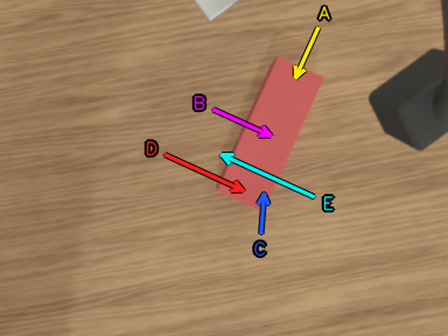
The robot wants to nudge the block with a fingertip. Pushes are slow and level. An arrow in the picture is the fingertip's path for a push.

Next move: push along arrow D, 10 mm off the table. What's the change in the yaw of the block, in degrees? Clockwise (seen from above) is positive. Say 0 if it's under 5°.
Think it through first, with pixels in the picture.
The push goes from [165, 155] to [242, 190].
In the picture, it goes mostly right.
The center of mass is at [267, 133].
The push's line passes below the center of mass.
Pushing right, below the center of mass, turns it counterclockwise.
Answer: -21
